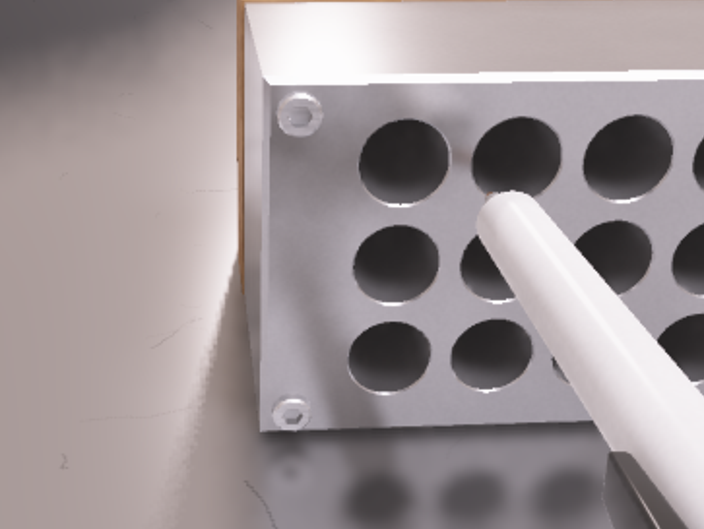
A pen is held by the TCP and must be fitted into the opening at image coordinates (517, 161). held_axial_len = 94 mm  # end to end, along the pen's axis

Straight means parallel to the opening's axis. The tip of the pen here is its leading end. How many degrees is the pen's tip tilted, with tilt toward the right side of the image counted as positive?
3.1°
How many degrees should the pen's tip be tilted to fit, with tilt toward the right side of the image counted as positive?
-3.1°
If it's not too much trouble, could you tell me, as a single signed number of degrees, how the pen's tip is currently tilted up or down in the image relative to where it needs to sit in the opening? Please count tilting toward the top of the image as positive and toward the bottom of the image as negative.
-4.3°
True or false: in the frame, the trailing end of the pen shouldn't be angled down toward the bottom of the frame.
False
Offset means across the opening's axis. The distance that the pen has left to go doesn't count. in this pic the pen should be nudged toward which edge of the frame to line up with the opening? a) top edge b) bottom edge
a
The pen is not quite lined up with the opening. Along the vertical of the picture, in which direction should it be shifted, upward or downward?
Upward
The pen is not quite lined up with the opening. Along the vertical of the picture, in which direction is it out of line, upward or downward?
Downward
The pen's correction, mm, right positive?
6.0 mm
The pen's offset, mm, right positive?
-6.0 mm
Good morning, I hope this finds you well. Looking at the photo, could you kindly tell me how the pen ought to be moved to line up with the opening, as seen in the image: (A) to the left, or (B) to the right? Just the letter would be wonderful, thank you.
B
